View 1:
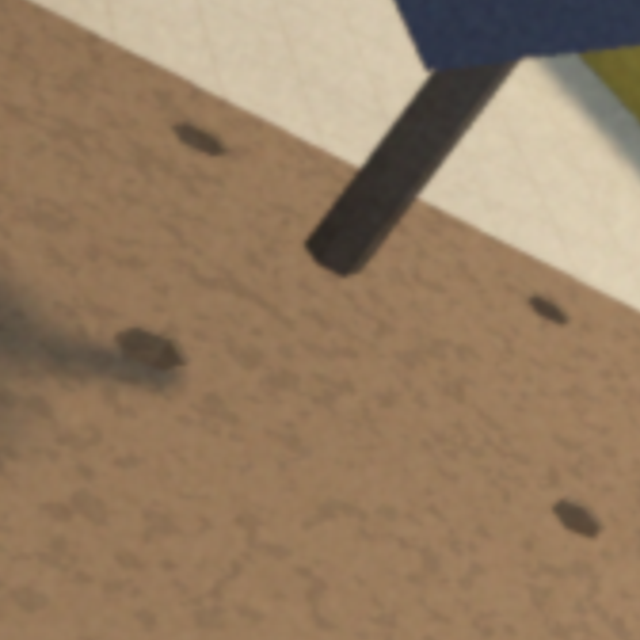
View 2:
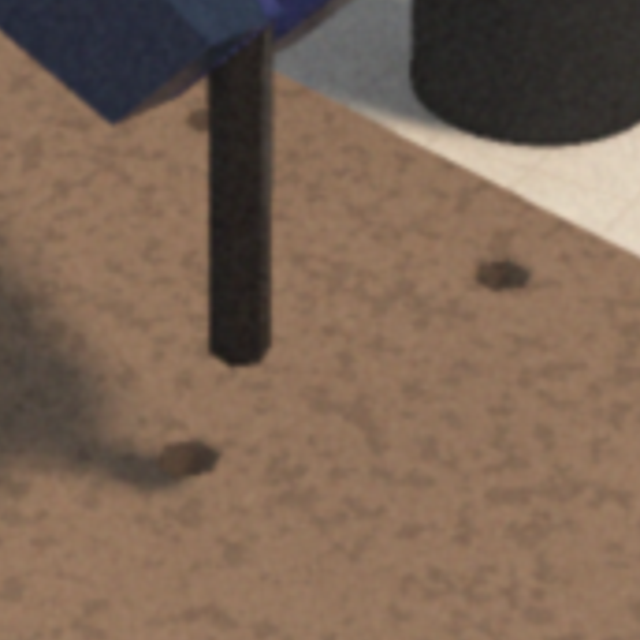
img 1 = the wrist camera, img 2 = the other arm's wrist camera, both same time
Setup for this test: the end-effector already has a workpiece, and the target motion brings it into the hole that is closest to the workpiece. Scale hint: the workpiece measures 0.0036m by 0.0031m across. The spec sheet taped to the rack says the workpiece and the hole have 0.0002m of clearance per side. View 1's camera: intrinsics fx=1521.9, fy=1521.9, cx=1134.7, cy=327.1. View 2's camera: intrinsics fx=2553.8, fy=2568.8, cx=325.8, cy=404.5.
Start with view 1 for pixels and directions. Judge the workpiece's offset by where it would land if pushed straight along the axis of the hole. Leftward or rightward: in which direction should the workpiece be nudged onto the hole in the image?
Leftward
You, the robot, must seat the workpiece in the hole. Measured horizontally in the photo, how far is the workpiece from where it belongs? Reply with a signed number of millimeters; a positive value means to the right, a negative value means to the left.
+5 mm
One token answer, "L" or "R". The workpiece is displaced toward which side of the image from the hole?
R
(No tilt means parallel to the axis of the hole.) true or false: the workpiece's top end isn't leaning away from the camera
false
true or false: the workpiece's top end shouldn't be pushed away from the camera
true
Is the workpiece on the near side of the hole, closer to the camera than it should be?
No
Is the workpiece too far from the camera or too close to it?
Too far from the camera, by 1 mm.
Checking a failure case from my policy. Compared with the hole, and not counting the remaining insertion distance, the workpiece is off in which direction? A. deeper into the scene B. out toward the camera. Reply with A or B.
A
